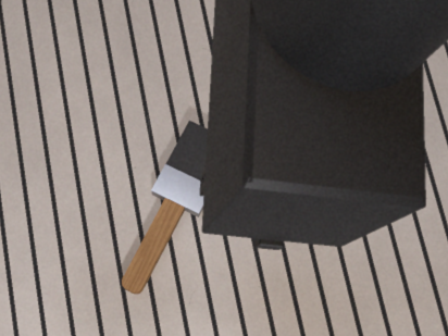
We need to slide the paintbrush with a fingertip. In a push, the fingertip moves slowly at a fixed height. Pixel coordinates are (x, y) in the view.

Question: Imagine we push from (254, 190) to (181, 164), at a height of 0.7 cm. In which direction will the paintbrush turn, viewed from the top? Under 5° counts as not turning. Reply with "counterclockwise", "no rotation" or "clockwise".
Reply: counterclockwise
